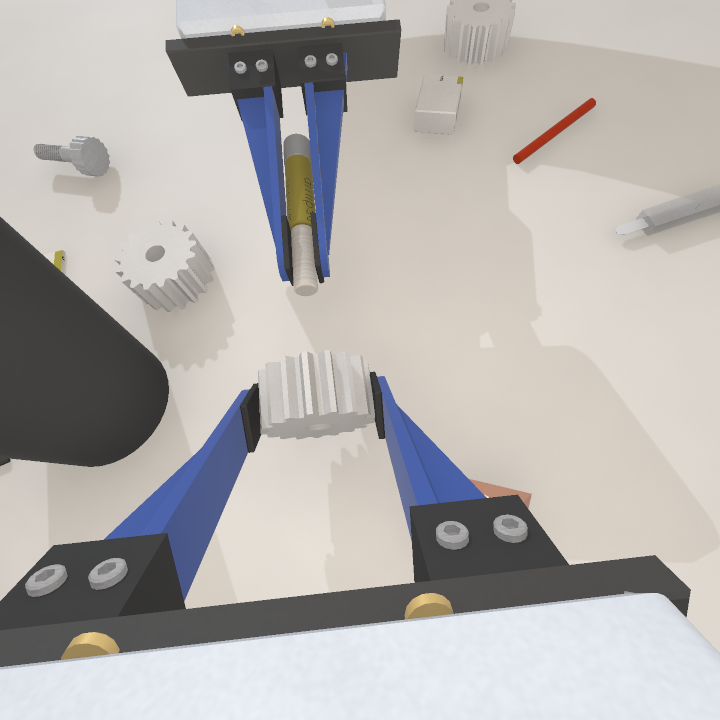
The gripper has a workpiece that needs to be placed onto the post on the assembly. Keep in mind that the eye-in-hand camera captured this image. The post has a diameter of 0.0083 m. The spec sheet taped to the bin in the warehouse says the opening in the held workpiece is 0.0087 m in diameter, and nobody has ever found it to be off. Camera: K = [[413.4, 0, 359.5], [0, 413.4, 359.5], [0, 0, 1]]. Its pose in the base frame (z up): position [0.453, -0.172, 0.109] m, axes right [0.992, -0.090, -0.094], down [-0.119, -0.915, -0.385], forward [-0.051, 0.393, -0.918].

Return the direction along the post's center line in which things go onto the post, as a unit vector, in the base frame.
[-0.01, 1.00, 0.04]
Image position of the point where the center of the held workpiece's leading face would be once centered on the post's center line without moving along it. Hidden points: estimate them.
[310, 365]
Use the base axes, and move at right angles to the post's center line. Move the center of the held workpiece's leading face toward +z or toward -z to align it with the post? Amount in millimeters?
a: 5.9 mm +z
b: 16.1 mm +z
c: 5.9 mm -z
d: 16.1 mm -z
a
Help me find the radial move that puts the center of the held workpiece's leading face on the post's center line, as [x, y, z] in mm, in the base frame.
[0.2, -0.2, 5.9]
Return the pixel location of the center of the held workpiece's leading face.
[313, 371]
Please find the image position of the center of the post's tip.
[306, 290]
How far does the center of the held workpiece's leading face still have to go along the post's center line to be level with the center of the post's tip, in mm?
27.4 mm
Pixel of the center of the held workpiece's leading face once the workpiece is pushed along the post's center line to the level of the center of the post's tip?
[309, 299]
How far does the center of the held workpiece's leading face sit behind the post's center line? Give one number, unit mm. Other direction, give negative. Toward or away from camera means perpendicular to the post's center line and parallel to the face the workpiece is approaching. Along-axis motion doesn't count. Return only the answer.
5.8
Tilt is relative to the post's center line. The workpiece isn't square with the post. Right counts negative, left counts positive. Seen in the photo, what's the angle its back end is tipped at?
-2°
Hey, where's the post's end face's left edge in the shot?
[295, 291]
